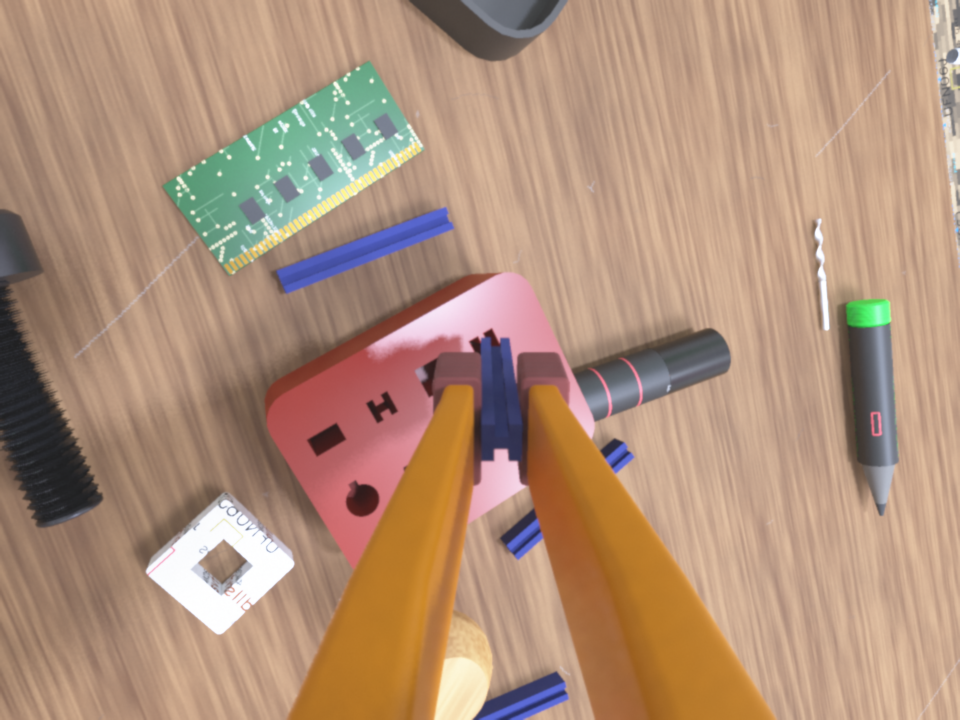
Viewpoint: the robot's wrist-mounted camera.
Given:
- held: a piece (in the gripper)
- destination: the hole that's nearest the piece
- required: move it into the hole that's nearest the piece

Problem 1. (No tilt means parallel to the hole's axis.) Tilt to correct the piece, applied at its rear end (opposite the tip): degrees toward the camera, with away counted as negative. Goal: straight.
-15°
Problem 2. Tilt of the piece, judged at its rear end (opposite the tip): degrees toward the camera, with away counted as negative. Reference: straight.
15°
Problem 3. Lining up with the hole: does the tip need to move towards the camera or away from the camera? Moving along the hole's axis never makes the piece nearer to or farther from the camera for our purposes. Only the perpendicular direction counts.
away
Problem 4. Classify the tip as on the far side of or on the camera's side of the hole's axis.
camera's side
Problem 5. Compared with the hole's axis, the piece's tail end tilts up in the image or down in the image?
down
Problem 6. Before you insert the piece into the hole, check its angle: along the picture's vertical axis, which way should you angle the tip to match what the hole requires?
Down
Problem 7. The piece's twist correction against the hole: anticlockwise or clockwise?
The twist correction is anticlockwise.
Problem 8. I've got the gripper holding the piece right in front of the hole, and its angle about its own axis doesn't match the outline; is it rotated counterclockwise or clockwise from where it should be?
It's rotated 26° clockwise from where it should be.
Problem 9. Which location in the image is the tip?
[495, 351]
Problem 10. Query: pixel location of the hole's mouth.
[486, 346]
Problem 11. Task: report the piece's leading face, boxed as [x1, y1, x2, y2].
[480, 337, 509, 364]
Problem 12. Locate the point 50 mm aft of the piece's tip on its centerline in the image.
[499, 416]
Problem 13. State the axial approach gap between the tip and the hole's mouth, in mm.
27.3 mm
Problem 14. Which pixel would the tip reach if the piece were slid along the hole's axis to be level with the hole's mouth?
[467, 343]
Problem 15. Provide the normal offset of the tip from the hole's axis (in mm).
6.8 mm
